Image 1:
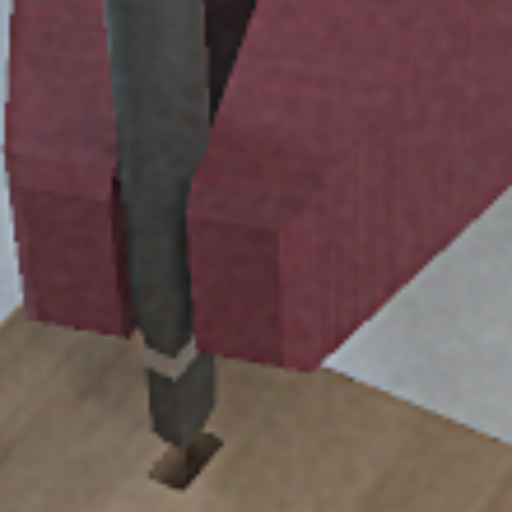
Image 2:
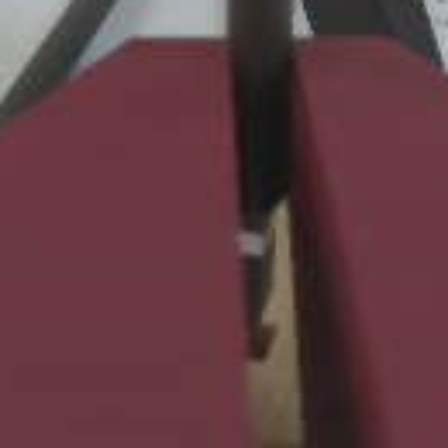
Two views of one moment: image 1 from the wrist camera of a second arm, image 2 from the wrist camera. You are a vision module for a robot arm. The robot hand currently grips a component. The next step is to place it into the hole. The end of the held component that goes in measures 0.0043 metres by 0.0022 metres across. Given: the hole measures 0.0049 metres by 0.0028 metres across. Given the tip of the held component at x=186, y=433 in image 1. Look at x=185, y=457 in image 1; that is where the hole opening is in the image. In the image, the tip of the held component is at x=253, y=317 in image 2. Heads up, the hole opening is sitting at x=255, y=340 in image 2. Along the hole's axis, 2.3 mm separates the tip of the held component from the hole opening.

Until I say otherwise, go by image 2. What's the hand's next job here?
It's lined up and straight, so slide it straight in.

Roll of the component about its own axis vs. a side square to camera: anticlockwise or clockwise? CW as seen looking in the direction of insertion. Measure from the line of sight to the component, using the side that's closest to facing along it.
clockwise

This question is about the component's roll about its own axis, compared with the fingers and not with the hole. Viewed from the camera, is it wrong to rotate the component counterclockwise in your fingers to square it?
No

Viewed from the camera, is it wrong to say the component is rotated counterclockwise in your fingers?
Yes
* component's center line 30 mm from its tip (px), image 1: x=157, y=53
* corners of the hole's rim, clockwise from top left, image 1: x=187, y=423, x=225, y=440, x=182, y=492, x=144, y=474
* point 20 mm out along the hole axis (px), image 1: x=167, y=221
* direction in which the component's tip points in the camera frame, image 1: [0.04, 0.80, 0.60]
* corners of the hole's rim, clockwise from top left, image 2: x=245, y=319, x=279, y=325, x=265, y=362, x=229, y=356
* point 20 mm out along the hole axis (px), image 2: x=261, y=115
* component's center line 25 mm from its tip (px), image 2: x=259, y=20
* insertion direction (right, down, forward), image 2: [0.00, 0.88, 0.47]
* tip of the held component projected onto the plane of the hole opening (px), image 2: x=252, y=340
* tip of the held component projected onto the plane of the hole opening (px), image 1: x=187, y=458
